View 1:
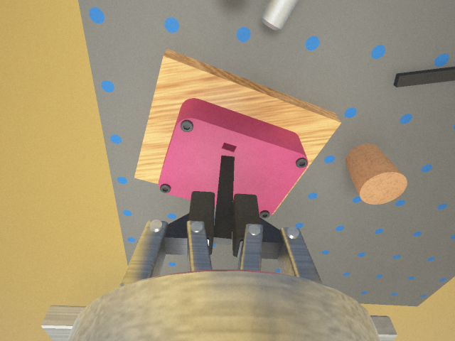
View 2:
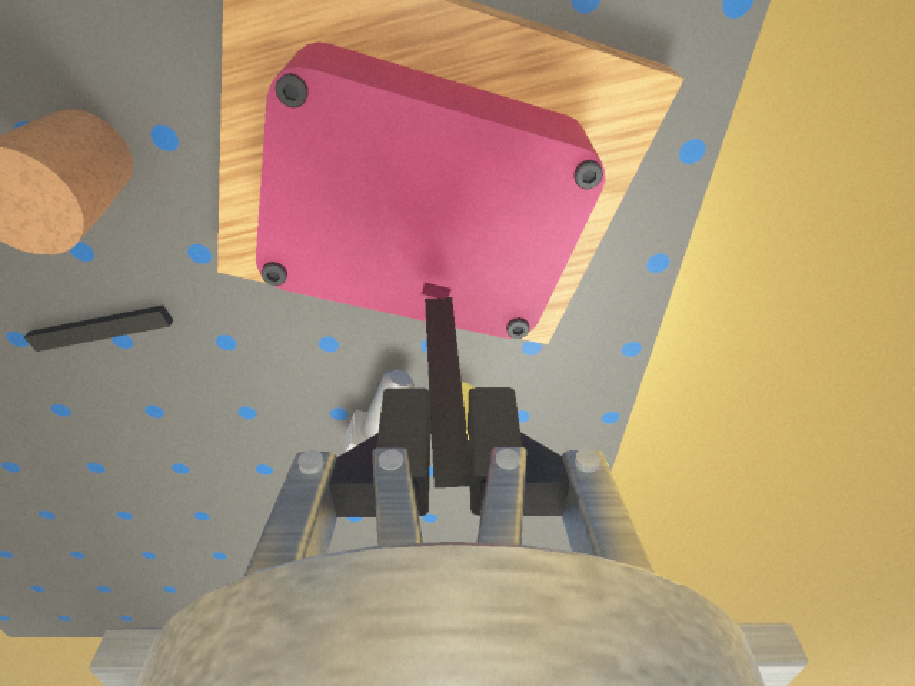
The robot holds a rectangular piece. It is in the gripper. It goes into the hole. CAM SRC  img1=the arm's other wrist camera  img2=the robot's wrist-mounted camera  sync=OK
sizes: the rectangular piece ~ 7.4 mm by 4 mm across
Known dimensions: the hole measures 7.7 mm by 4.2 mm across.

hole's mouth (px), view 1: (229, 147)
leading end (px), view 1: (227, 158)
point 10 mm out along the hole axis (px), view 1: (229, 157)
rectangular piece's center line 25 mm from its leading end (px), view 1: (225, 188)
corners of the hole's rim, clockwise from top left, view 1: (224, 142), (236, 146), (233, 152), (221, 148)
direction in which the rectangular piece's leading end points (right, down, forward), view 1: [0.05, -0.60, 0.80]
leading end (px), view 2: (438, 303)
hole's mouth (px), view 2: (436, 291)
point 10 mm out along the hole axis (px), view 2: (435, 312)
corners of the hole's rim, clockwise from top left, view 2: (425, 282), (450, 288), (447, 300), (421, 294)
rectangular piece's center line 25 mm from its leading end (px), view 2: (443, 367)
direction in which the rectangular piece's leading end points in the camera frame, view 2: [-0.07, -0.66, 0.75]
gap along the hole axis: 8 mm
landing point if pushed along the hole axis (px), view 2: (438, 286)
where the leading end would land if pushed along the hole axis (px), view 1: (227, 150)

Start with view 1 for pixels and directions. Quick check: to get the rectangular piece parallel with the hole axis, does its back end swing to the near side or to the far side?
far side

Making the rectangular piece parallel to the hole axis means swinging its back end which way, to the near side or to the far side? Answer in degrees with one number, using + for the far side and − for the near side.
2.4

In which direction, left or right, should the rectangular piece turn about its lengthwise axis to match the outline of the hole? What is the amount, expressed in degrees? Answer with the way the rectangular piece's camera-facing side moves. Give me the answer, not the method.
15.9° right

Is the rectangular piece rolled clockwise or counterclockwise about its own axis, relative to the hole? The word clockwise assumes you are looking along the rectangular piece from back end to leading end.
counterclockwise

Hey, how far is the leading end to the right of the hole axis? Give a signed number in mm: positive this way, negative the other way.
-1

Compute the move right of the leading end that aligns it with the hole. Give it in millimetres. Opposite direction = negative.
1

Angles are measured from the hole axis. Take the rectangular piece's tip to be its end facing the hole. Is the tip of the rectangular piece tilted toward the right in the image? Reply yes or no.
yes

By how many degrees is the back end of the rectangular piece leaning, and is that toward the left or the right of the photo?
3.1°, toward the left.

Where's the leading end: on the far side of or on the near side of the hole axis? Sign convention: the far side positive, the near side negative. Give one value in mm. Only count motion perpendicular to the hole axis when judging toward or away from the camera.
2

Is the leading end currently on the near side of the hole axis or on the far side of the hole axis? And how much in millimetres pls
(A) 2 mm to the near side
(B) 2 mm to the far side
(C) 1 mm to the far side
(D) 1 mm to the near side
B
